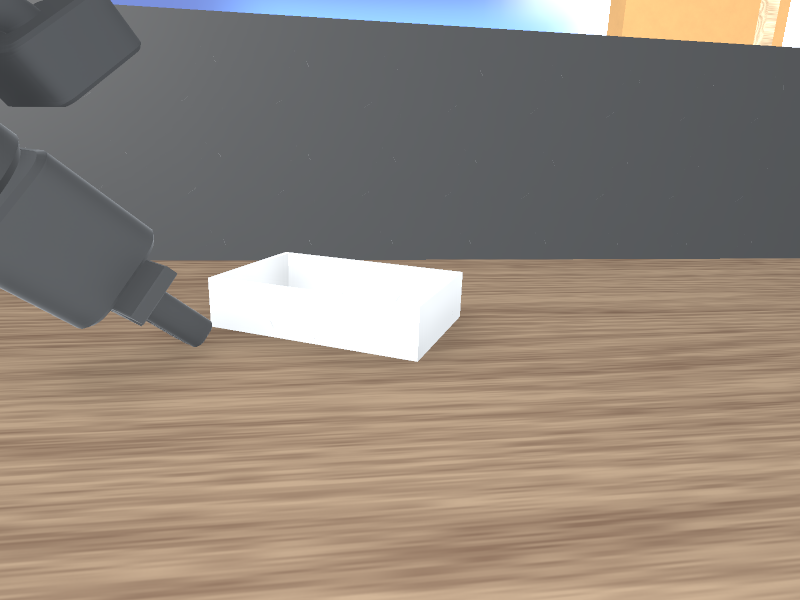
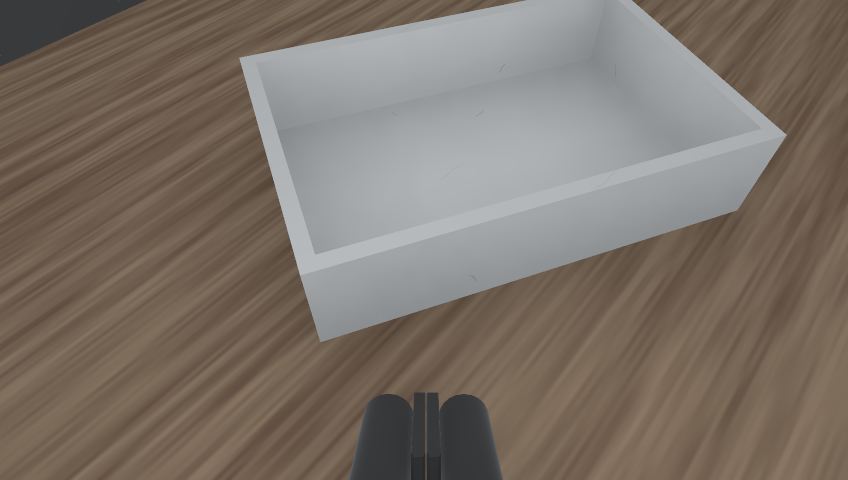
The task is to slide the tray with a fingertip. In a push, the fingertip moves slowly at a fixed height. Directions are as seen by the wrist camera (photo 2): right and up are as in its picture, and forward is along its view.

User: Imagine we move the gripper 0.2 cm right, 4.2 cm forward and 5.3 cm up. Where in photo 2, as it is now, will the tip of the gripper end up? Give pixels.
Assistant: (433, 179)

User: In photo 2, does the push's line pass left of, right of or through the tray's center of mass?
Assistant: Left of it

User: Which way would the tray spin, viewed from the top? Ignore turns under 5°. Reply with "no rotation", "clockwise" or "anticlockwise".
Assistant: clockwise
